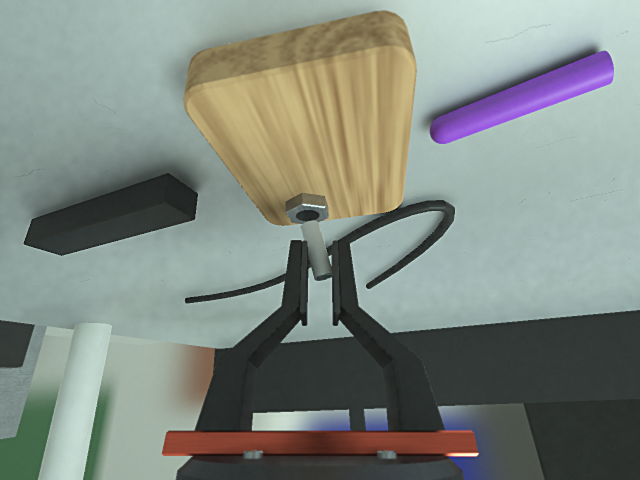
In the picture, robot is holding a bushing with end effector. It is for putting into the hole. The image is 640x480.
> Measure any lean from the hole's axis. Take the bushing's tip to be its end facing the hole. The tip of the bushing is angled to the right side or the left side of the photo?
It is angled to the left side.
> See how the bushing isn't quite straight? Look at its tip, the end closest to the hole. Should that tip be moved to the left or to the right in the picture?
Right
